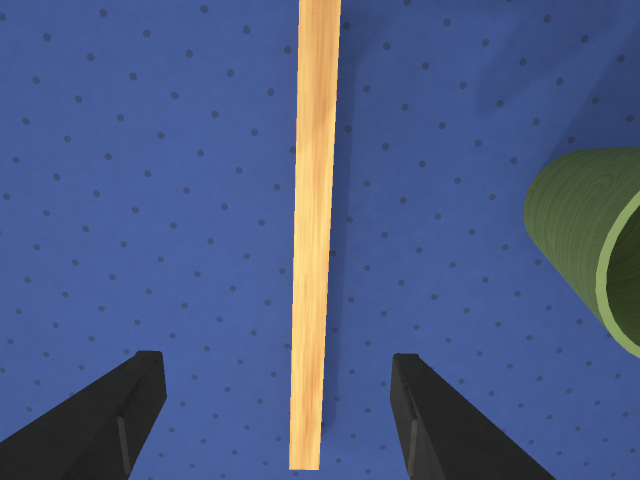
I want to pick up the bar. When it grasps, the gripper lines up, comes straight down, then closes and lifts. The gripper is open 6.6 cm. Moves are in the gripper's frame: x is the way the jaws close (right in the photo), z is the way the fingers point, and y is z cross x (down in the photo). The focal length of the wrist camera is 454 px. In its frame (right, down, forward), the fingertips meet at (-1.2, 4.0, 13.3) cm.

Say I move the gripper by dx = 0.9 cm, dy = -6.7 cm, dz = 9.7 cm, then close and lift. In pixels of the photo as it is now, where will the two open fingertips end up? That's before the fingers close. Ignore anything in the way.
(240, 119) and (386, 122)

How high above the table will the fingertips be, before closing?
1.3 cm

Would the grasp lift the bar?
Yes

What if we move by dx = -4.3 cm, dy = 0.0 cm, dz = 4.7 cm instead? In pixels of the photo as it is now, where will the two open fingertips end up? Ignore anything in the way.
(93, 302) and (262, 304)

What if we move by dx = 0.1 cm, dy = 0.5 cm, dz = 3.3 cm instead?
(197, 331) and (378, 333)
